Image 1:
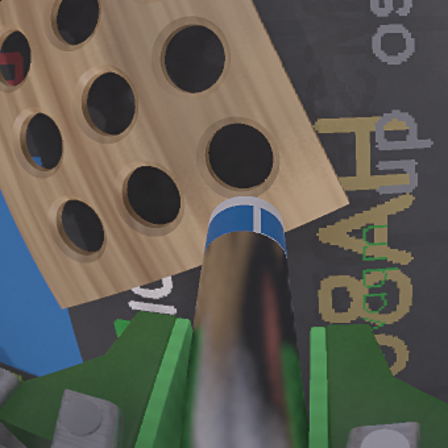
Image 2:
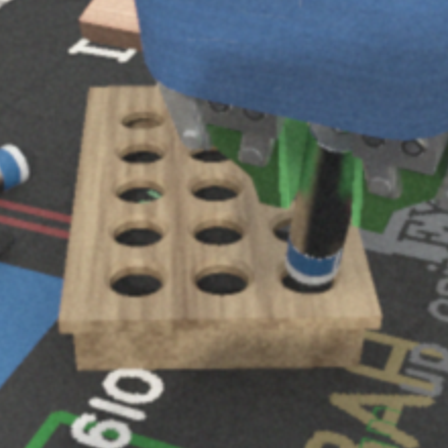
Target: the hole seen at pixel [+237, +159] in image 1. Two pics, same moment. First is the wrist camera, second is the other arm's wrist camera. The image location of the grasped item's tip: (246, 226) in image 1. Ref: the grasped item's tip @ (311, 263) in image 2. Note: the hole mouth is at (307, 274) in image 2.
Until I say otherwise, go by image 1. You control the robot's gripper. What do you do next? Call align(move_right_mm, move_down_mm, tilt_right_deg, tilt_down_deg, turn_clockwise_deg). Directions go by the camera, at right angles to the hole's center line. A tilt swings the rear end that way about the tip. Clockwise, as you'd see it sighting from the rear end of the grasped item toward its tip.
align(-4.0, -10.8, -9, -15, 0)
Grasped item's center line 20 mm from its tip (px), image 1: (244, 299)
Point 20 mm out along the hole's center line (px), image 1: (212, 181)
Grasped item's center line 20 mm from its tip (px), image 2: (322, 214)
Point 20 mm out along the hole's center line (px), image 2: (313, 214)
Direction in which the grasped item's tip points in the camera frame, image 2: [0.01, 0.52, 0.86]
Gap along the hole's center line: 12 mm
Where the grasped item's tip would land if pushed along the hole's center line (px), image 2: (308, 299)
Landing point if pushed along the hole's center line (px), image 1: (256, 207)
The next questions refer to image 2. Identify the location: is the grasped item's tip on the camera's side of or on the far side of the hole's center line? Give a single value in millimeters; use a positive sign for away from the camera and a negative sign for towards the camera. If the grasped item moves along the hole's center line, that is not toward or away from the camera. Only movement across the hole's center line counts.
-12
